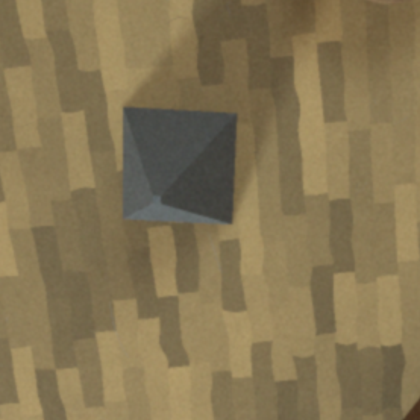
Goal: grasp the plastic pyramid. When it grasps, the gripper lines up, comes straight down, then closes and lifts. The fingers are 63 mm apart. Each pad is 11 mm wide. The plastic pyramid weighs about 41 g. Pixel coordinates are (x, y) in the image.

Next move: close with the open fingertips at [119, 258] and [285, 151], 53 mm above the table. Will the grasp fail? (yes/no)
yes
